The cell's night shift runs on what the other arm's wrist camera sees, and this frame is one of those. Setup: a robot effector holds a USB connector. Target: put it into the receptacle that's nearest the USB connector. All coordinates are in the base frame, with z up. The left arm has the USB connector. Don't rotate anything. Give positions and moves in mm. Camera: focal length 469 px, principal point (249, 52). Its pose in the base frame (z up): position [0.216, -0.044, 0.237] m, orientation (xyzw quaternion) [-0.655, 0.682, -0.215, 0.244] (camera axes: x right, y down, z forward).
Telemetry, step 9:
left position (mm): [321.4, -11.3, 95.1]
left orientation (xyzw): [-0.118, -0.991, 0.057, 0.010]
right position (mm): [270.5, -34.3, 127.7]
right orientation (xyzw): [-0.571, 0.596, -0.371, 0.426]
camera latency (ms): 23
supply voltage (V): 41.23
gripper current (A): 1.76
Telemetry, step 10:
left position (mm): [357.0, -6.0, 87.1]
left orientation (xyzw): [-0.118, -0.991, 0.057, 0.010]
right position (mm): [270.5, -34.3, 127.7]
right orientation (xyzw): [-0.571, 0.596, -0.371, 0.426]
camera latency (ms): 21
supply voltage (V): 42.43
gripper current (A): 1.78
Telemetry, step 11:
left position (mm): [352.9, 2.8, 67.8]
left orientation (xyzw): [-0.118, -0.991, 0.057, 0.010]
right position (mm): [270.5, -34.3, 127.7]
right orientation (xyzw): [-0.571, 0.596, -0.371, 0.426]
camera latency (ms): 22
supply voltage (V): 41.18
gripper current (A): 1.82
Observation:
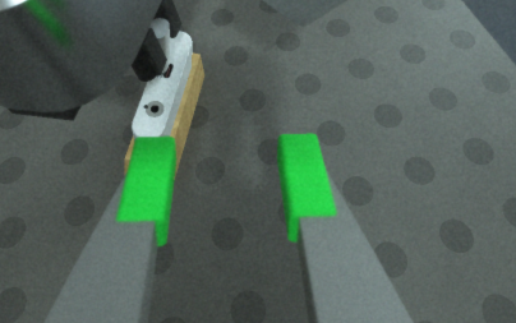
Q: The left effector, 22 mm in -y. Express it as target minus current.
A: [0.0, -22.0, 0.0]

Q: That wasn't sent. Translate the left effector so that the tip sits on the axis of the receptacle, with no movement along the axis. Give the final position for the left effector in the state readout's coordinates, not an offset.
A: [355.6, -0.3, 67.4]

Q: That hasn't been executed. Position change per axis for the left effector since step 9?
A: [31.5, 14.1, -27.3]
